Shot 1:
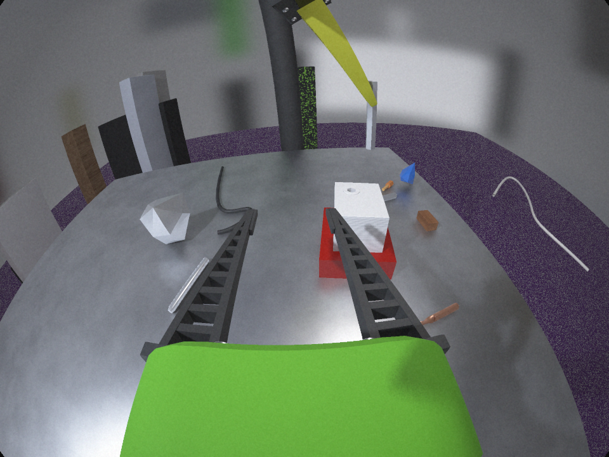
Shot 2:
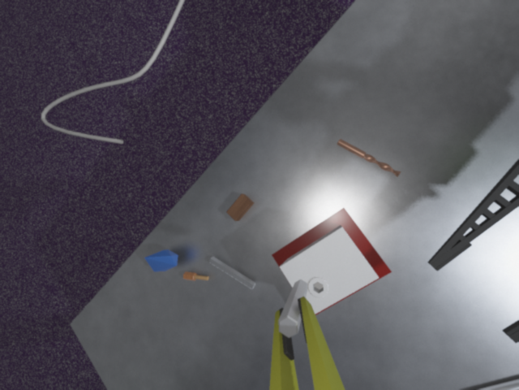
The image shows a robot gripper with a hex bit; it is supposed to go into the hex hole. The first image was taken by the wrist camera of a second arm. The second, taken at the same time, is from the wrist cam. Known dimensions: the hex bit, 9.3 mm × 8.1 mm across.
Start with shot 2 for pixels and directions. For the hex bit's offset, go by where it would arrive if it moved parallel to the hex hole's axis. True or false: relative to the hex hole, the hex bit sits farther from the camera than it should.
False
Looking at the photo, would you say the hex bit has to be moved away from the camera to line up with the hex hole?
Yes
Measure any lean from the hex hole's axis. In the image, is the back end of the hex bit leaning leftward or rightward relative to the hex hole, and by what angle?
Rightward, 2°
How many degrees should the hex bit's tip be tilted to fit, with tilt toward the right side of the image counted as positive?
2°
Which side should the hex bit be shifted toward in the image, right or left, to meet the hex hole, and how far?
Right, 11.8 mm
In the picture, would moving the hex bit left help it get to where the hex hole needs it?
No
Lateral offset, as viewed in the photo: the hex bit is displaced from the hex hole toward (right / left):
Left
